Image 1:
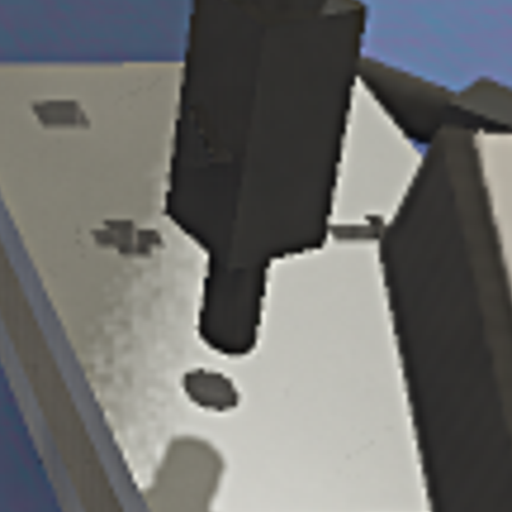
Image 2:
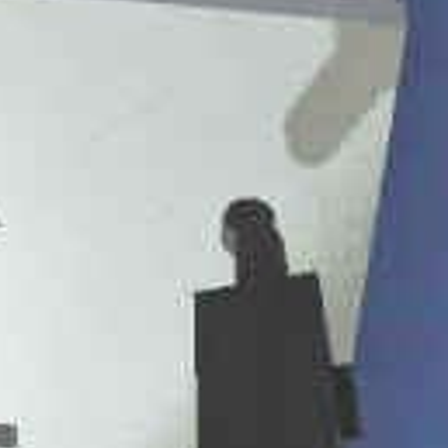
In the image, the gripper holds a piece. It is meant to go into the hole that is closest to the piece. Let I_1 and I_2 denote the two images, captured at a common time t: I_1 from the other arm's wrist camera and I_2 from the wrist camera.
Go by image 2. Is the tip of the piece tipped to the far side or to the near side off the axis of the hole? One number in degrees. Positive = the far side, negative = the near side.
0
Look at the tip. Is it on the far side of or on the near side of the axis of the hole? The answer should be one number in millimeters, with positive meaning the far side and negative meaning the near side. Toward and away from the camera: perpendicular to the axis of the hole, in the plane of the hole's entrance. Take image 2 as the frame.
-3.6
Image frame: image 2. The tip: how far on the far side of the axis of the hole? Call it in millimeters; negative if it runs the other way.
-3.6
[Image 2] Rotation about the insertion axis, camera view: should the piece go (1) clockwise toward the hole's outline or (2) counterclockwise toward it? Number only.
1
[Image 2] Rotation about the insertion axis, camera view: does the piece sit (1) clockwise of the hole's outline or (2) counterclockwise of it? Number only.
2
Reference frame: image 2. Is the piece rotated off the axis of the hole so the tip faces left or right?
Left
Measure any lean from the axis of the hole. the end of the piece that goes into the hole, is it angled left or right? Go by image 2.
left
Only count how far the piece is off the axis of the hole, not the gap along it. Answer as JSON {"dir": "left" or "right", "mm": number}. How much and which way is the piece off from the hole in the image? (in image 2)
{"dir": "right", "mm": 1.4}
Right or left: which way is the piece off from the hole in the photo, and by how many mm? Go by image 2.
Right, 1.4 mm
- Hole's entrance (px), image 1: (210, 389)
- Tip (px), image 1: (226, 338)
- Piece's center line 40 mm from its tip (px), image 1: (275, 27)
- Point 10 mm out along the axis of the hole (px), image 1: (226, 320)
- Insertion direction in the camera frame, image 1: [-0.07, 0.84, 0.53]
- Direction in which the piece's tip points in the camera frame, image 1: [-0.01, 0.84, 0.54]
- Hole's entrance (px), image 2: (248, 229)
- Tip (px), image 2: (260, 251)
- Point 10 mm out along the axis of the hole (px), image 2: (246, 279)
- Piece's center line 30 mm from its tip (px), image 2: (272, 426)
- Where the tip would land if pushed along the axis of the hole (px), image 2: (261, 202)
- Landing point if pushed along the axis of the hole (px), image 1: (210, 408)
